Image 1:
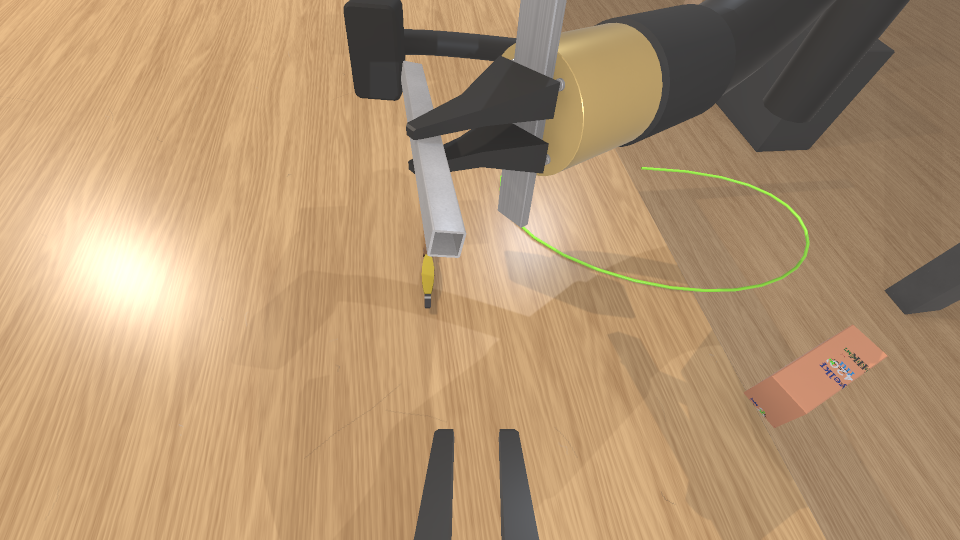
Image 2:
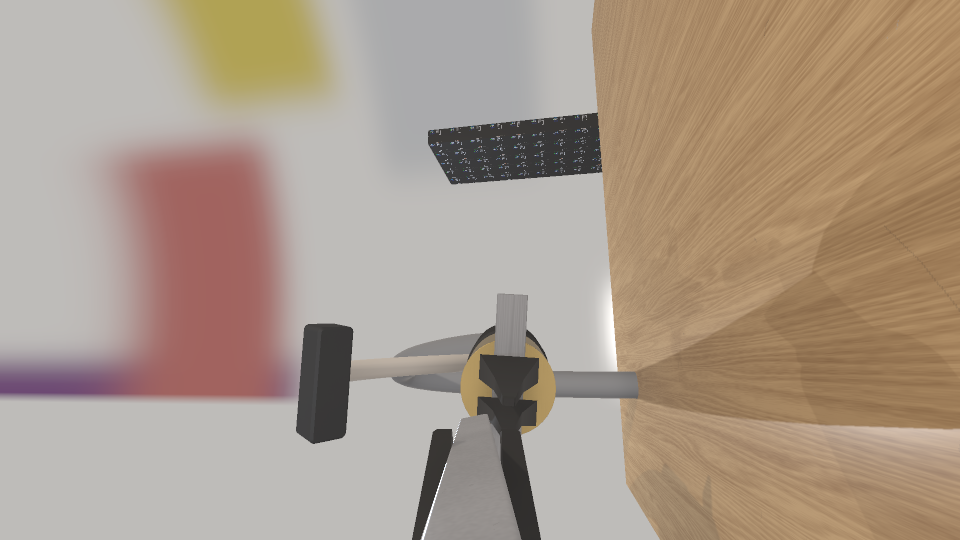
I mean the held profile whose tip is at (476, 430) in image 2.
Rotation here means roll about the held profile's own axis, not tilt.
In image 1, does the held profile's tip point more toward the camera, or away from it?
Toward
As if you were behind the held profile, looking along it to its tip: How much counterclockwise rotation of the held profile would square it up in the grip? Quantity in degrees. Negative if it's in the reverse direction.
-11
